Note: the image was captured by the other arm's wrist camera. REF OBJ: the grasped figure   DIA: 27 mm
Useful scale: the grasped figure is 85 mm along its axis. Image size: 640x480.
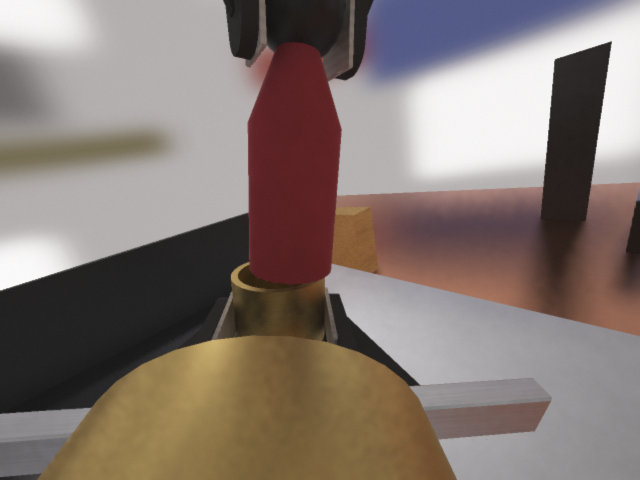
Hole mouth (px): (279, 271)
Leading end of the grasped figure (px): (291, 268)
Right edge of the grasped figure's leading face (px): (328, 268)
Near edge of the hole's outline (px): (278, 288)
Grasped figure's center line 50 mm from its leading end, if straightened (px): (285, 102)
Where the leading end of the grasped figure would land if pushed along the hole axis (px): (291, 280)
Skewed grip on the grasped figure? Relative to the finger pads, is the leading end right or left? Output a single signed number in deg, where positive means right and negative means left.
-3
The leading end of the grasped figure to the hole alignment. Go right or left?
Left
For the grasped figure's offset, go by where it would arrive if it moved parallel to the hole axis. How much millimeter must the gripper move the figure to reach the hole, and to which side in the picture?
4.2 mm to the left
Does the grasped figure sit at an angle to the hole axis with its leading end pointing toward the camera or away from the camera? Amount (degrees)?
0°
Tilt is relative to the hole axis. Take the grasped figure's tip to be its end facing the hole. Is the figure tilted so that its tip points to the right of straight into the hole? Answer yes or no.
no
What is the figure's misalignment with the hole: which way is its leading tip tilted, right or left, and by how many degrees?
Left, 3 degrees
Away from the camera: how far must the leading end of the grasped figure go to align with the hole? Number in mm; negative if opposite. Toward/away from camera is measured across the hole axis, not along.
9.0
